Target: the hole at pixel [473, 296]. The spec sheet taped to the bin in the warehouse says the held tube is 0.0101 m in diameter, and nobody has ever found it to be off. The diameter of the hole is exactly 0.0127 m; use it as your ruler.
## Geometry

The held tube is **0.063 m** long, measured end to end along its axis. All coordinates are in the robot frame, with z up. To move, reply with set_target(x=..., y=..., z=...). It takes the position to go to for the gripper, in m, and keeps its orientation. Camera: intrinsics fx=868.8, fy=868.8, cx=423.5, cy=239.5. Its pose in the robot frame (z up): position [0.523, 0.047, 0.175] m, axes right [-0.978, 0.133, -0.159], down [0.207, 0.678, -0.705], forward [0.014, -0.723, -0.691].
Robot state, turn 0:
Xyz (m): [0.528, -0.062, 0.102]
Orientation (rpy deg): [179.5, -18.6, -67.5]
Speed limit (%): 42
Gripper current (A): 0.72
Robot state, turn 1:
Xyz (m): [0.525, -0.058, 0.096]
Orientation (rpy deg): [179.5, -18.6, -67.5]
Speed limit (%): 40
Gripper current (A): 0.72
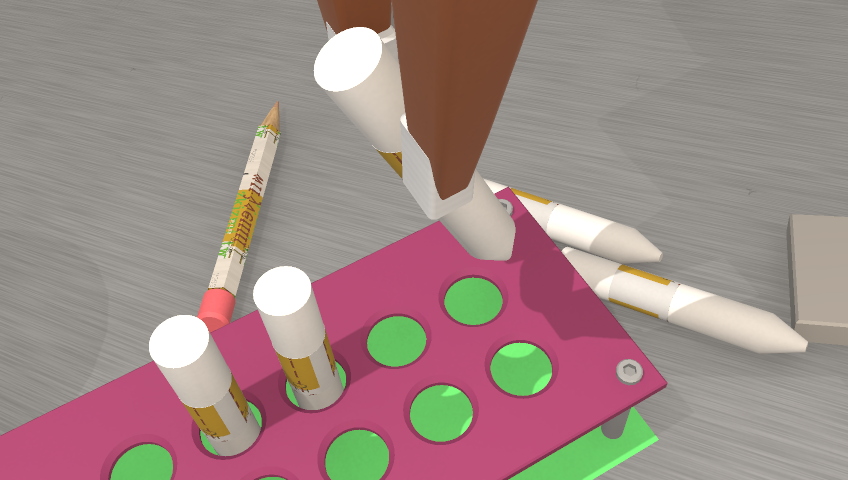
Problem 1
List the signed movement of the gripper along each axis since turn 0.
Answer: [-0.003, 0.004, -0.006]
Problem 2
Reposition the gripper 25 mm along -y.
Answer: set_target(x=0.525, y=-0.083, z=0.096)
